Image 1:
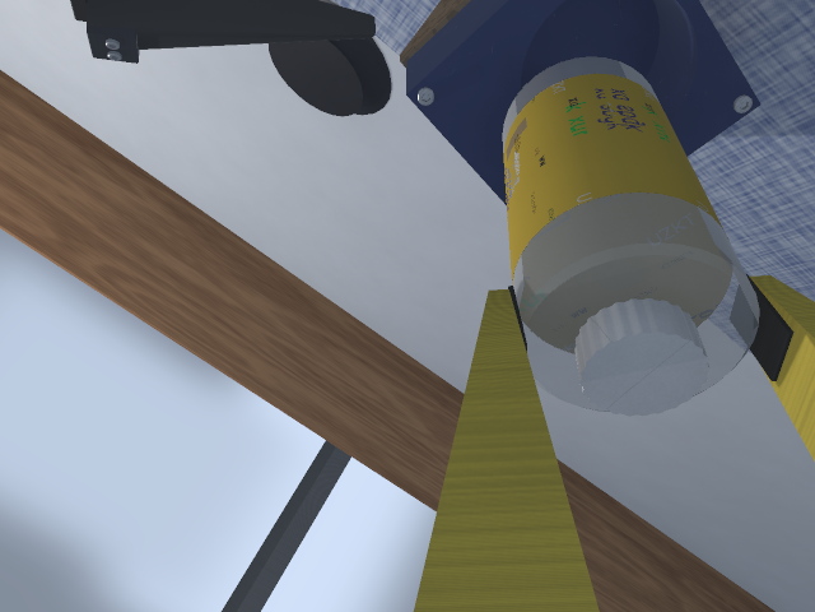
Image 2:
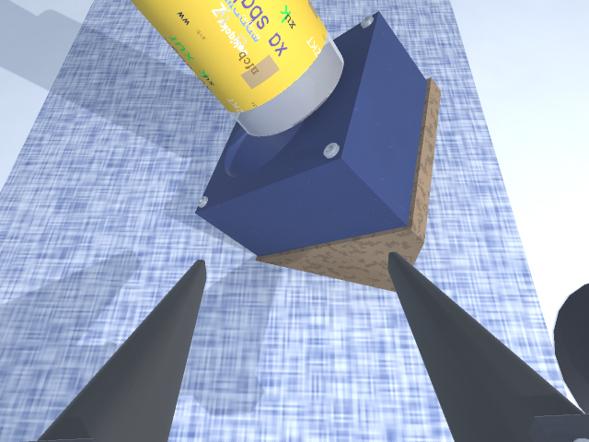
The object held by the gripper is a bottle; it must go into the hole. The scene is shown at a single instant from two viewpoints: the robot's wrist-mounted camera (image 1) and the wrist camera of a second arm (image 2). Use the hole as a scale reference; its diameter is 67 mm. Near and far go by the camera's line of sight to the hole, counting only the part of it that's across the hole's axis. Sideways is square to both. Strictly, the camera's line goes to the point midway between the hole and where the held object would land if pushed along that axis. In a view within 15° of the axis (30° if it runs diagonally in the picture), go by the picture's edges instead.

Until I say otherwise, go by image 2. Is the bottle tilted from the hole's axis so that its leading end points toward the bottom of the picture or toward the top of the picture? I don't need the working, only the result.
Down
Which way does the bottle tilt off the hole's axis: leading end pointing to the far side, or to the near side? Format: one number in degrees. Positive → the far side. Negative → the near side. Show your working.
If it were straight, the bottle would be seen about 69° from end-on
It's seen about 66° from end-on
Its rear end leans 69 - 66 = 3° to the near side, so its leading end points to the far side
=> 3
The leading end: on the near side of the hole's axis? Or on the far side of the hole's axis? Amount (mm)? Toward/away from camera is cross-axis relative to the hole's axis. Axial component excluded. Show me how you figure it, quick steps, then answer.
Image 2: leading end at [292, 94], hole at [267, 126]
Image 1: leading end at [579, 131], hole at [607, 76]
Let g be the gap along the axis, d the offset away from image 2's camera, and s the offset downward in image 2
s ≈ -21.0 mm
In image 2 it looks 0.8 mm out along the axis: 0.93 g + 0.37 d + 0.02 s = 0.8
In image 1 it looks -20.9 mm across the axis (right is positive): 0.61 d + 0.79 s = -20.9
Solving: g = 4.1 mm, d = -7.1 mm
=> Near side, 7.1 mm
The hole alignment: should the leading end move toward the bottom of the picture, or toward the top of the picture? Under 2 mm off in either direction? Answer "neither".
Down
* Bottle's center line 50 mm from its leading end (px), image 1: [596, 198]
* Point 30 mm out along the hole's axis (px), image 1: [629, 101]
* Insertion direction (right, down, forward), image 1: [0.00, -0.58, 0.82]
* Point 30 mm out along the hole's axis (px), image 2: [225, 87]
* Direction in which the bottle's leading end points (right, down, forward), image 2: [0.55, 0.57, 0.61]
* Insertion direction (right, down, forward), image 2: [0.66, 0.53, 0.54]
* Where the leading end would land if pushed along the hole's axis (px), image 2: [298, 100]
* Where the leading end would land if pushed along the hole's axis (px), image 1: [577, 128]
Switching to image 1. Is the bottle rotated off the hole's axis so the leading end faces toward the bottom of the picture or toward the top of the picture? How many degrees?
Up, 6°
